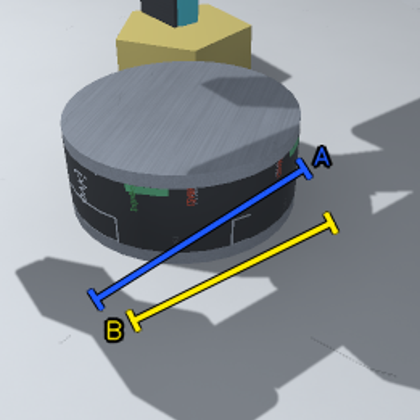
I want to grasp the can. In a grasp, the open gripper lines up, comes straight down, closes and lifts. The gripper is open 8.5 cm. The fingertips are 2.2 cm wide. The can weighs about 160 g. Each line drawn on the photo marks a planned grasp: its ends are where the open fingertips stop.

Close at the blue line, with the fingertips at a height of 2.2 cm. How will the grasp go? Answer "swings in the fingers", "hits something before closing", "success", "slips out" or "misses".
hits something before closing
